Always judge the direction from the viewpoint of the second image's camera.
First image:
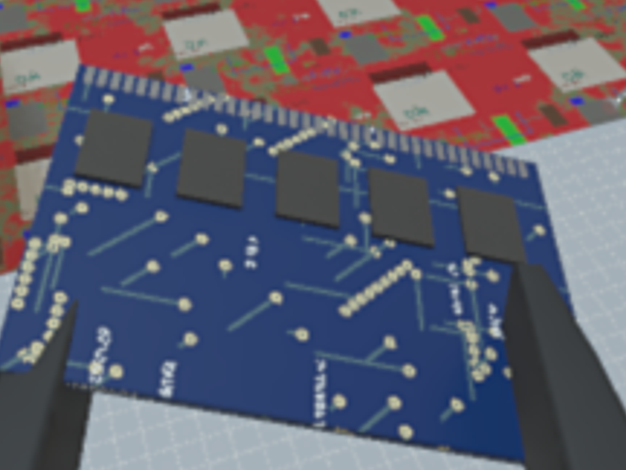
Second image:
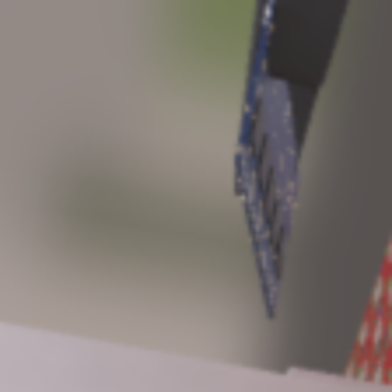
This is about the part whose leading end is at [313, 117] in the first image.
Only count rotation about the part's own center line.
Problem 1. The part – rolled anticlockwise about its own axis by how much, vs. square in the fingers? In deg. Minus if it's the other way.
16

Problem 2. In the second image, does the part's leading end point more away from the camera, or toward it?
Toward
